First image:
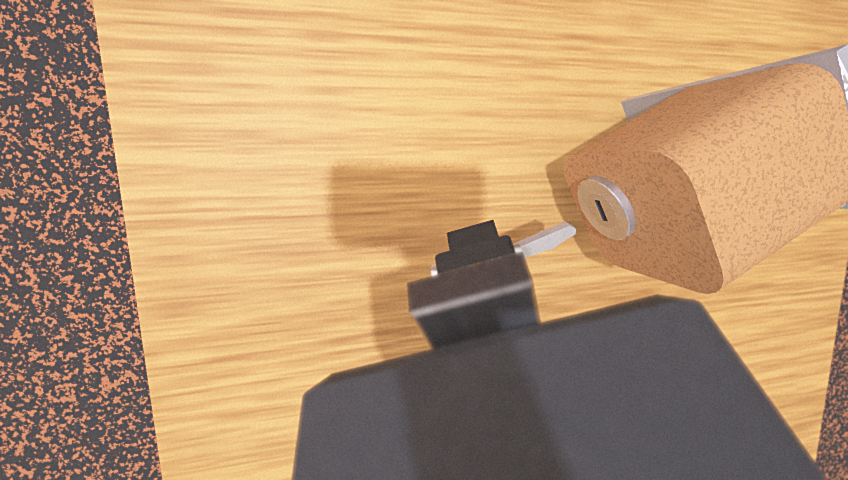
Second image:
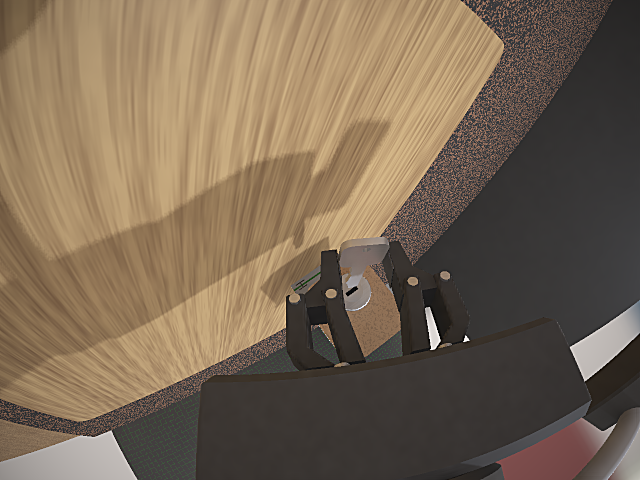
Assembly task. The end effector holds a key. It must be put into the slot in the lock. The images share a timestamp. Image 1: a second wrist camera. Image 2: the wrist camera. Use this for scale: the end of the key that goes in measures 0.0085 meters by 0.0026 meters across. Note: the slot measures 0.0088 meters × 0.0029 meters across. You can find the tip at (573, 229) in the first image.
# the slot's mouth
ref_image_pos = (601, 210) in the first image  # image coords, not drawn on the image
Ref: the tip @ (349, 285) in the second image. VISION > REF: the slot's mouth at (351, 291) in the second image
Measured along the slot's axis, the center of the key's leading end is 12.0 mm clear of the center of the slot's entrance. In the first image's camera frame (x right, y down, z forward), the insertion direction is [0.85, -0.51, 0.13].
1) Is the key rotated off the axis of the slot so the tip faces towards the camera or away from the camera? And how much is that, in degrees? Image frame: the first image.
away, 3 deg

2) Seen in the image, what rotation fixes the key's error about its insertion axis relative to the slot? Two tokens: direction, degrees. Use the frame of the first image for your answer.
anticlockwise 28

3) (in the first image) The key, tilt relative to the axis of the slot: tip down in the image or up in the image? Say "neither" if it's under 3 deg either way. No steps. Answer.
down

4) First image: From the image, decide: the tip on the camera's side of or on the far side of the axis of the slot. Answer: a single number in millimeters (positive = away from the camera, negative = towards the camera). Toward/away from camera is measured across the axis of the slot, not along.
2

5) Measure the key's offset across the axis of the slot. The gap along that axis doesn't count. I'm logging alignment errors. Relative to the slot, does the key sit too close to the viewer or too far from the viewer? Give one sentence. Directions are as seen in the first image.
It sits too far from the viewer.
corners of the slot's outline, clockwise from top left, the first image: (594, 199), (599, 200), (608, 221), (602, 220)
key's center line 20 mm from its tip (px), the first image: (525, 250)
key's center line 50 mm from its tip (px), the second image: (365, 246)
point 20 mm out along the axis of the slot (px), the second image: (353, 282)
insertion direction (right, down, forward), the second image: [0.06, 0.40, 0.91]
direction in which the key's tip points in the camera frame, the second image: [-0.05, 0.49, 0.87]
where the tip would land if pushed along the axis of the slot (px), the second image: (349, 290)
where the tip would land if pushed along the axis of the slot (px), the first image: (599, 213)
